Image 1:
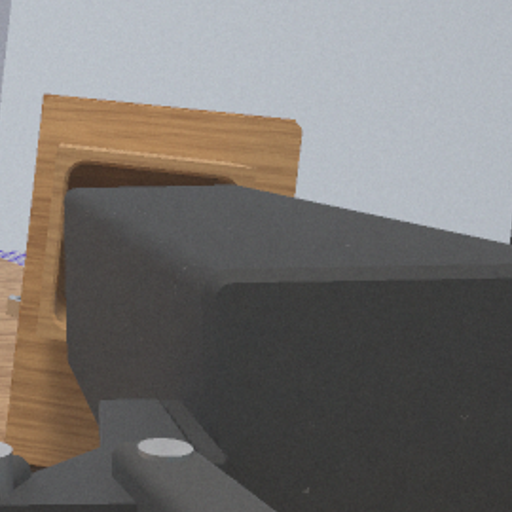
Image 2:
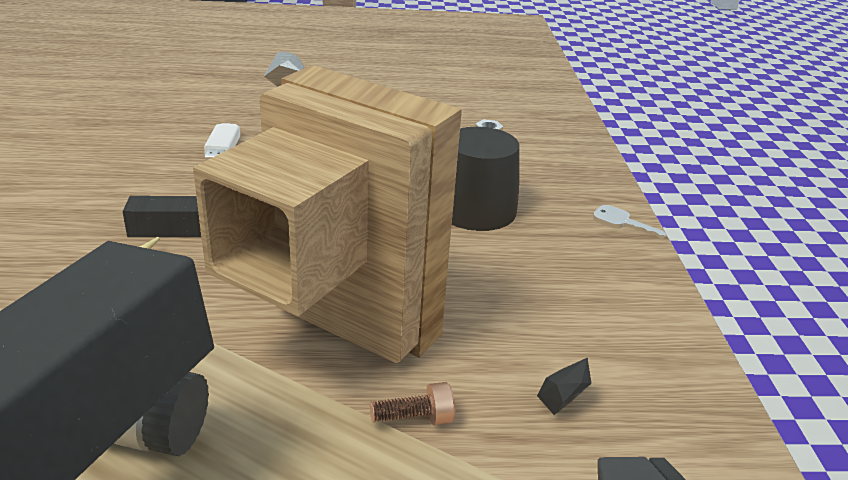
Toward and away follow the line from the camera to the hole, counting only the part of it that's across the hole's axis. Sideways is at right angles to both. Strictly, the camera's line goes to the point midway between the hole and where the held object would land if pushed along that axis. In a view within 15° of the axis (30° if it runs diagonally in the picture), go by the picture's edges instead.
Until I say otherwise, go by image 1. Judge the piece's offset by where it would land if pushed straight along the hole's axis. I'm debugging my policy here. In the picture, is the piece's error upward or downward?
Upward
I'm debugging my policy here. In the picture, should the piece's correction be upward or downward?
Downward
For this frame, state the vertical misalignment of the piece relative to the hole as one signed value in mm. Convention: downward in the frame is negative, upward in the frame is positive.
+0.8 mm
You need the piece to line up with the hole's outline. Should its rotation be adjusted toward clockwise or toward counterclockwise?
It should be adjusted toward clockwise.
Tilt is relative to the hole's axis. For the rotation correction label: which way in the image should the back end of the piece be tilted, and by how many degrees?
Left, 8°
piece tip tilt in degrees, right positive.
-8
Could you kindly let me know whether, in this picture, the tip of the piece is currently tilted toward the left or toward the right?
The tip is tilted toward the left.
